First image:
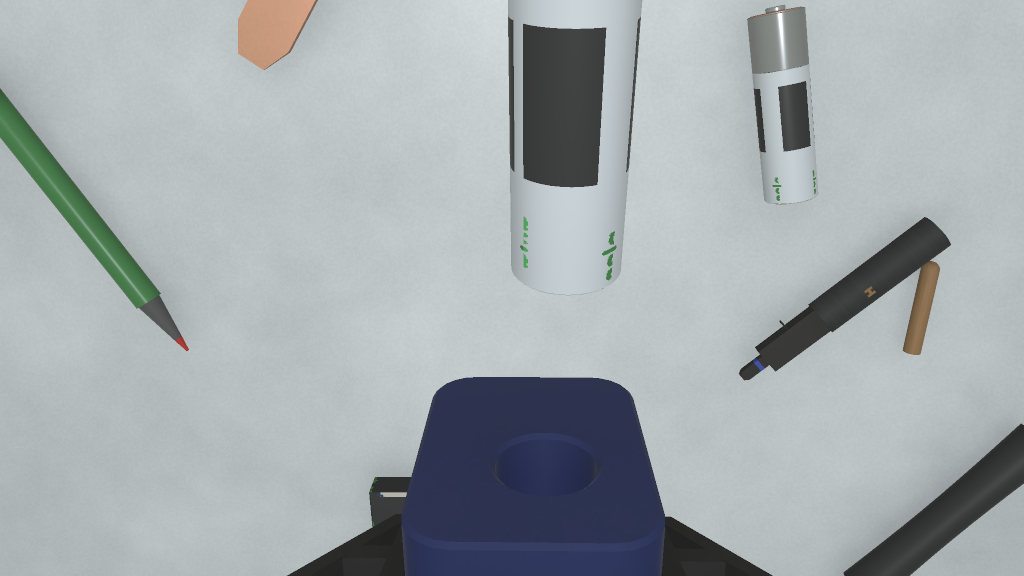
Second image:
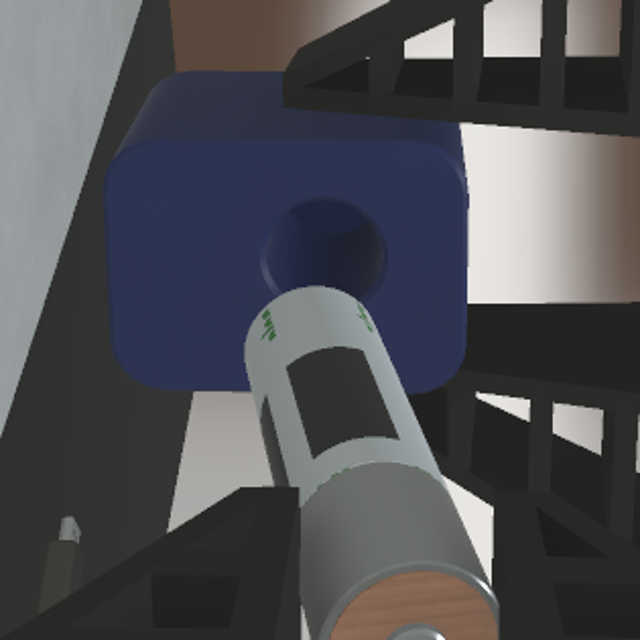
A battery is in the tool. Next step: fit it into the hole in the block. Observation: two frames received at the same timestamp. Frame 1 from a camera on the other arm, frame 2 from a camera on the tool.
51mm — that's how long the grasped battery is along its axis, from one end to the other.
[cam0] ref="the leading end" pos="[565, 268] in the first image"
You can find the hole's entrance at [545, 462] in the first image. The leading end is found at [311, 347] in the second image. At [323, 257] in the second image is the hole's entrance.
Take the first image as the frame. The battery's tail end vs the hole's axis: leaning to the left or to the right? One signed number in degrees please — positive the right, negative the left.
1
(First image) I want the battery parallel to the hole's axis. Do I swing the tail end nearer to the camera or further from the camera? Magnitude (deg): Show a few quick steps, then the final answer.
If it were straight, the battery would be seen about 72° from end-on
It's seen about 60° from end-on
Its tail end leans 72 - 60 = 12° nearer to the camera, so its leading end points further from the camera
Answer: 12 degrees further
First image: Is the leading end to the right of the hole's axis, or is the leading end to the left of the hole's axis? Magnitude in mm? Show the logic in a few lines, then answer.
Leading end at [565, 268], hole at [545, 462]
Gap along the axis ≈ 29.7 mm
Pushed straight in, it lands at [562, 462]
Its miss has a component of 16.7 px to the right
Scale that way ≈ 6.91 px/mm
Offset = 16.7 / 6.91 = 2.4 mm
Answer: 2.4 mm right
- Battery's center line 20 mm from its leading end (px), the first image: [570, 119]
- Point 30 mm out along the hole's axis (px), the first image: [547, 265]
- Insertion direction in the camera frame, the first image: [0.01, 0.94, 0.34]
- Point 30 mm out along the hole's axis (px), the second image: [309, 369]
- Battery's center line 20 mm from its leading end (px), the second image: [343, 443]
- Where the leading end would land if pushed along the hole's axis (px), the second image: [324, 239]
